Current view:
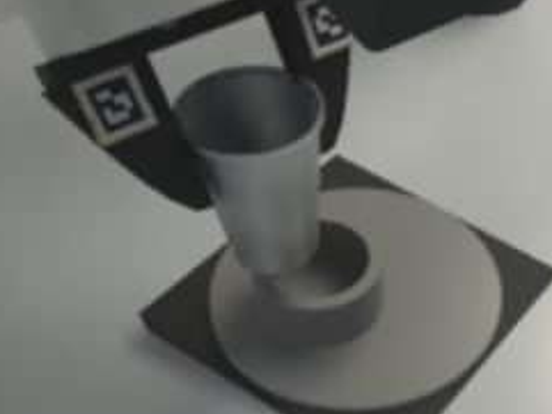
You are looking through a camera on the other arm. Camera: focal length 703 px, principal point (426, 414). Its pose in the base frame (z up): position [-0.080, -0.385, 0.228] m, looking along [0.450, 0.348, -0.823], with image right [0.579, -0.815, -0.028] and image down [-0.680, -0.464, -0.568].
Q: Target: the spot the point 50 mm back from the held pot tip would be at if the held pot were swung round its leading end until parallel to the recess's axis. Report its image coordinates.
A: (252, 124)

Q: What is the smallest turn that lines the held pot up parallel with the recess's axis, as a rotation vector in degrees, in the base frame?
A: [1, 0, 0]

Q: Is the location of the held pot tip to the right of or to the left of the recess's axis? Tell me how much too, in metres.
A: Left, 0.0145 m

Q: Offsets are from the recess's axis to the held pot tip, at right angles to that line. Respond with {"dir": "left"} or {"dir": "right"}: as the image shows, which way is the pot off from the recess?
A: {"dir": "left"}

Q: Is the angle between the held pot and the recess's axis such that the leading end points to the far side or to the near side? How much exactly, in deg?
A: Near side, 1 deg

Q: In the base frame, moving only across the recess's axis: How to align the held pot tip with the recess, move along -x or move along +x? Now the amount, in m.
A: +x, 0.0155 m

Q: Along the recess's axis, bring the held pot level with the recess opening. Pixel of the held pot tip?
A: (281, 275)

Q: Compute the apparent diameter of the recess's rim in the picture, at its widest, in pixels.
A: 108 px

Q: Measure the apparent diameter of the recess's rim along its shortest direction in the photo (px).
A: 78 px

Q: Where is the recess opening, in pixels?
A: (316, 257)

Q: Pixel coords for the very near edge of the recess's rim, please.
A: (323, 297)

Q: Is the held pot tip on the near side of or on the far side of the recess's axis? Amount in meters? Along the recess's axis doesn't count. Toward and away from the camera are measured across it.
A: Near side, 0.0071 m

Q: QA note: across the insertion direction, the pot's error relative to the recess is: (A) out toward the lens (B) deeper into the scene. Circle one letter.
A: A

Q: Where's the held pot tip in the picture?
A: (275, 242)

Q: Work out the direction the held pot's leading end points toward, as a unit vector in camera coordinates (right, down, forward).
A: [-0.04, 0.54, 0.84]

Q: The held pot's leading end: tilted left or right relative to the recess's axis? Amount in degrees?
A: 0 deg

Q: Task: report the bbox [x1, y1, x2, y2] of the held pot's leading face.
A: [231, 213, 318, 274]

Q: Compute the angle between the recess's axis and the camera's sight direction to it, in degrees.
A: 45 deg

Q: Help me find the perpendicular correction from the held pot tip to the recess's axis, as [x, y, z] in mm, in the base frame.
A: [15.5, -4.6, -0.4]

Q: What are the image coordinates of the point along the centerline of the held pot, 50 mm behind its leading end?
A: (251, 123)

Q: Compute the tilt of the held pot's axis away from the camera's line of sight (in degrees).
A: 47 deg

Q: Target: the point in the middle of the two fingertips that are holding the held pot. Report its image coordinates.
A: (268, 179)

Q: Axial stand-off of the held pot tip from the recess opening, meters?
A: 0.0173 m

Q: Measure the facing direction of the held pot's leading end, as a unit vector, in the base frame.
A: [-0.01, 0.07, -1.00]

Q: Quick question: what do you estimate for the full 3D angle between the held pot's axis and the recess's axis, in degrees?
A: 1 deg
